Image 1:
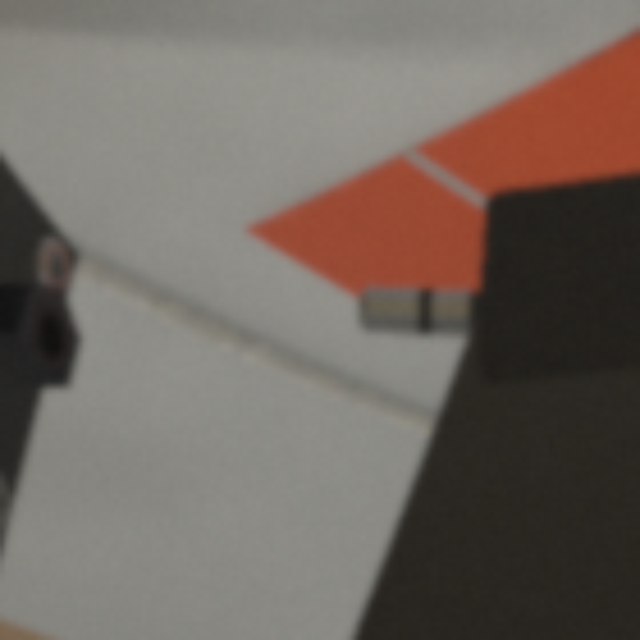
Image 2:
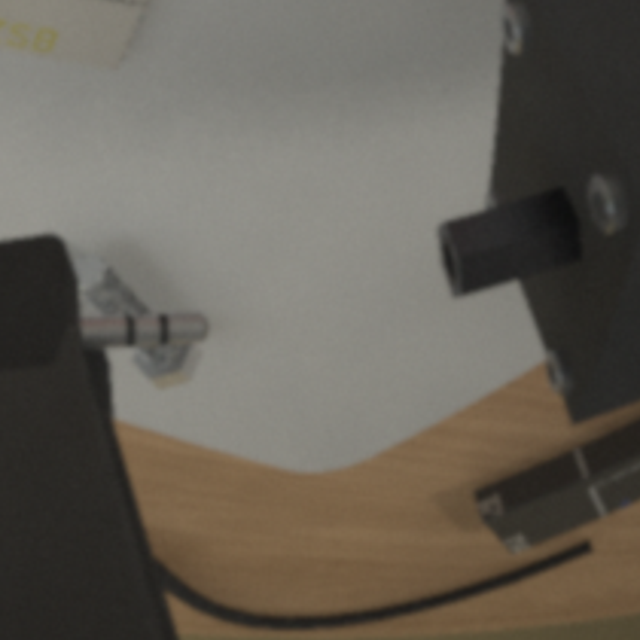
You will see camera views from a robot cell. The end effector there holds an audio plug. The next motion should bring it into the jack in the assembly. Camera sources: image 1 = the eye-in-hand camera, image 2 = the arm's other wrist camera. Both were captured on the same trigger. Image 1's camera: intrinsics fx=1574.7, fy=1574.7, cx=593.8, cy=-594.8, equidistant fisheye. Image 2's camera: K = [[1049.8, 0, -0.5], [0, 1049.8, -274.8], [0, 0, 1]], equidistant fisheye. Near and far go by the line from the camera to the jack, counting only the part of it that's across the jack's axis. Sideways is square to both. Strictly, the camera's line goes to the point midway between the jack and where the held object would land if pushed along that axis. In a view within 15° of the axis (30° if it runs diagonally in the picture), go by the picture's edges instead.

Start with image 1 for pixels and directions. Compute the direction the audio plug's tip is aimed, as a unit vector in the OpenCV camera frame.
[-1.00, 0.01, 0.01]
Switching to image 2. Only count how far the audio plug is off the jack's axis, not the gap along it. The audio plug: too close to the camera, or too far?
Too far
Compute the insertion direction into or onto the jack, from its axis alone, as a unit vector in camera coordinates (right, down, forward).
[0.97, -0.22, -0.11]
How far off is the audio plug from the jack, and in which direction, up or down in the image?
1.0 mm down
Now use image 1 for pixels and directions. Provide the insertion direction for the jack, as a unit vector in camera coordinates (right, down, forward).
[-0.97, 0.22, 0.11]
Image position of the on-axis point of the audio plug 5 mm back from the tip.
(431, 312)
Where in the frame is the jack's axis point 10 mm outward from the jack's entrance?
(165, 335)
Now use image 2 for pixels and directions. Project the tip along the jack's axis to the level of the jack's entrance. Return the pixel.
(447, 270)
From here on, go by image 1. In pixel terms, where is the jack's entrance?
(50, 336)
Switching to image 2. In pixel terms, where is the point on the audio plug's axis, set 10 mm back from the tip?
(112, 331)
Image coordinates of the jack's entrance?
(449, 260)
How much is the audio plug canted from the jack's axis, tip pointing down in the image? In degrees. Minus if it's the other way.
+7
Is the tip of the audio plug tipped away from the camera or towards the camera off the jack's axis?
Away
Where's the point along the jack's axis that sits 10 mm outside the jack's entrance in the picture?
(358, 284)
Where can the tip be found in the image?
(206, 326)
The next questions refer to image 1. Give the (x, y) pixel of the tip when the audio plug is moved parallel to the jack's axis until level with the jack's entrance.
(38, 321)
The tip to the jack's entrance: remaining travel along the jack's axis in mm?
26.4 mm
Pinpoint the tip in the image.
(360, 309)
